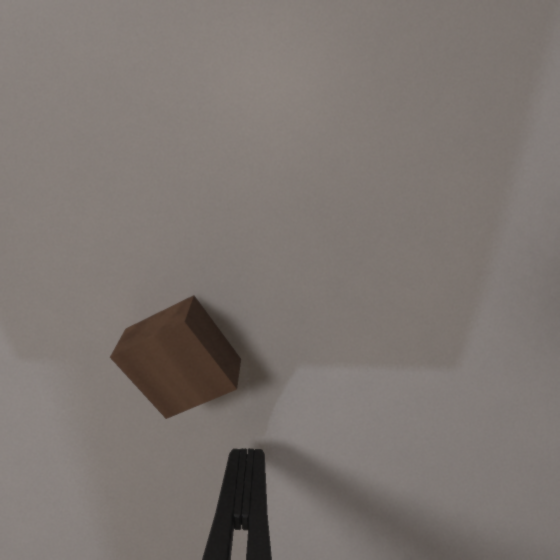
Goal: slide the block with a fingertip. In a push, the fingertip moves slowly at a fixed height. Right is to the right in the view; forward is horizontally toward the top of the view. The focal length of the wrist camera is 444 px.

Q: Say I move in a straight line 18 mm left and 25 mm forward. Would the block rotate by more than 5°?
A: Yes.

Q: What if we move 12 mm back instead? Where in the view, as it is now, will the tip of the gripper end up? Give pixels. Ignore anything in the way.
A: [249, 483]

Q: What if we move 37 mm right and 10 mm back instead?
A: [375, 479]
